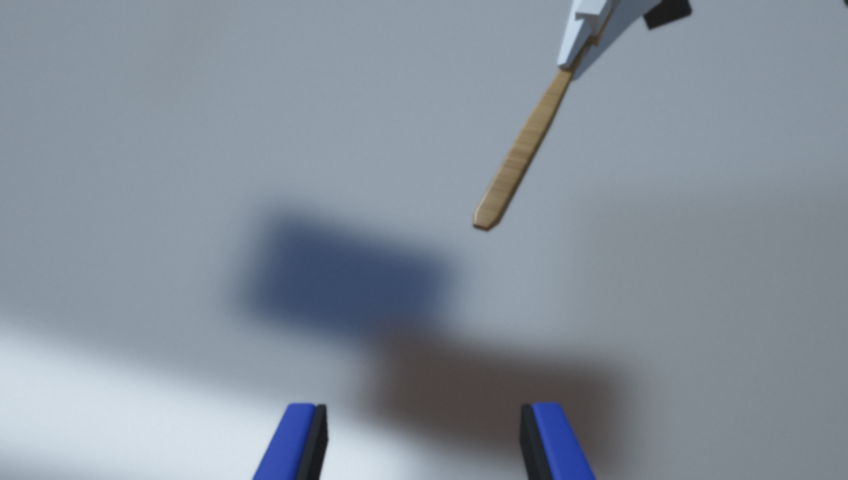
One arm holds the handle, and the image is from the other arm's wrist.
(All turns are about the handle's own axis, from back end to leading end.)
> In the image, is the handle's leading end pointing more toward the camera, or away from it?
Toward
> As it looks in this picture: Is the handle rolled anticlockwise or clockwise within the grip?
Clockwise
